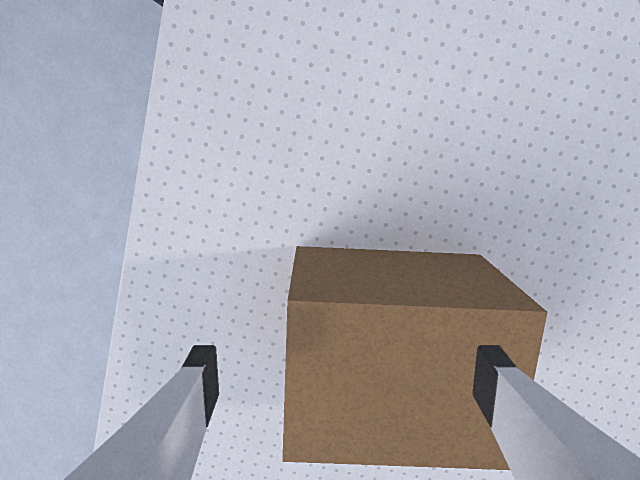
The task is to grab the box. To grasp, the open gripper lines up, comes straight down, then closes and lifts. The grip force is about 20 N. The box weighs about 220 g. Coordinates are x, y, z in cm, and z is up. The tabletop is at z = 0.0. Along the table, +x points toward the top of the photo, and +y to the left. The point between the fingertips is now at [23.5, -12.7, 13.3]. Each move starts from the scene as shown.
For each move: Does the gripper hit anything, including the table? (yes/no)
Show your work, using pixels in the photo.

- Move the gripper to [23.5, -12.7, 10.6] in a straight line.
Path of the gripper's tip: [346, 370] to [342, 334]
Height above the table: 13.3 cm to 10.6 cm
Nothing is in the way.
Answer: no

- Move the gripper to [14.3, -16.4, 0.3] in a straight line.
Path of the gripper's tip: [346, 370] to [387, 384]
Height above the table: 13.3 cm to 0.3 cm
After 5.8 cm, a finger hits the box at [463, 395].
Answer: yes

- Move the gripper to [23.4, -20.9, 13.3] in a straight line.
Path of the gripper's tip: [346, 370] to [583, 370]
Height above the table: 13.3 cm to 13.3 cm
Nothing is in the way.
Answer: no
